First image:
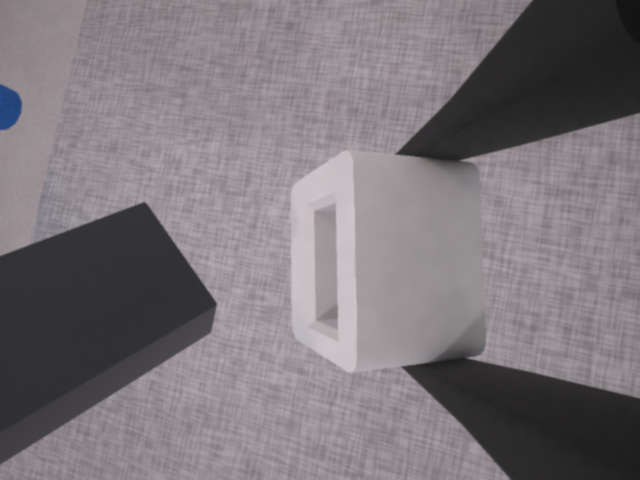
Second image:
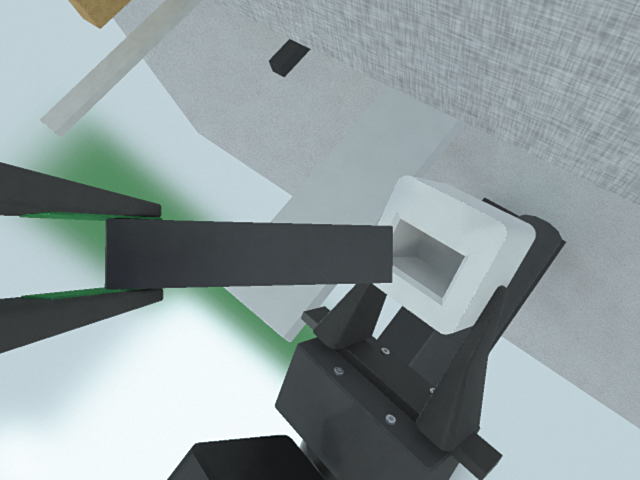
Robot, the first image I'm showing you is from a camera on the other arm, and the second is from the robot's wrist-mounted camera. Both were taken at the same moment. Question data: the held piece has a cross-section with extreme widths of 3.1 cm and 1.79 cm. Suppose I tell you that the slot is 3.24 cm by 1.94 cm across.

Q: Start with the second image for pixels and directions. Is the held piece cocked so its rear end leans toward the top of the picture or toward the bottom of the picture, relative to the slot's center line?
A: up
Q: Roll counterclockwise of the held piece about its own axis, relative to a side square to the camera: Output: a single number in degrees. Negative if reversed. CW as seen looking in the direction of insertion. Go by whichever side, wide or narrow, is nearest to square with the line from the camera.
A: -1
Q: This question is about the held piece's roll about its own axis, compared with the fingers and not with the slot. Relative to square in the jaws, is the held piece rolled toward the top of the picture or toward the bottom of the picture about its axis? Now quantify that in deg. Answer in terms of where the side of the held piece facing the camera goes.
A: down, 1 degree
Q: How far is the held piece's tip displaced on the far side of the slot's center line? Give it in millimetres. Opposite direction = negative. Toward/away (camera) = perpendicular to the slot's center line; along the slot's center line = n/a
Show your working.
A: The second image: tip at (371, 253), slot at (418, 257)
The first image: tip at (180, 268), slot at (320, 265)
Let g be the gap along the axis, d the offset away from the second image's camera, and s the offset downward in the second image
s ≈ -2.2 mm
In the second image it looks 15.8 mm out along the axis: 0.48 g + 0.88 d + 0.01 s = 15.8
In the first image it looks 34.1 mm out along the axis: 0.94 g - 0.18 d - 0.3 s = 34.1
Solving: g = 35.3 mm, d = -1.3 mm
So: -1.3
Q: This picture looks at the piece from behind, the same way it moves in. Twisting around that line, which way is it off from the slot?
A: Counterclockwise.
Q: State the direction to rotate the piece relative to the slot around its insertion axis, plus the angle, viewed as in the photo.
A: clockwise, 28°
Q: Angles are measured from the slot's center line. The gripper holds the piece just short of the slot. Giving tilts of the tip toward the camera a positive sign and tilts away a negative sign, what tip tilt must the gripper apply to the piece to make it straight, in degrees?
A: -29°
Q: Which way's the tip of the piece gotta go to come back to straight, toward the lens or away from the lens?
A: Away
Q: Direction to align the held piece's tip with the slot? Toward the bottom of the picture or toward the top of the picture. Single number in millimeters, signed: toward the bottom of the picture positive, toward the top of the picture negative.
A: 2.2
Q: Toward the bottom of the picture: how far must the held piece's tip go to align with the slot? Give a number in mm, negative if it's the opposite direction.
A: 2.2
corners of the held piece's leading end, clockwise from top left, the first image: (146, 203), (217, 303), (211, 329), (151, 241)
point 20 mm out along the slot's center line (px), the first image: (245, 267)
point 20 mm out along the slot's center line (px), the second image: (392, 258)
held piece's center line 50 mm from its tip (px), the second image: (225, 252)
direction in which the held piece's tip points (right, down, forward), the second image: [0.94, 0.01, 0.34]
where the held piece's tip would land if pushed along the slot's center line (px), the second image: (420, 251)
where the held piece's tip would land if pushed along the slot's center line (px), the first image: (316, 265)
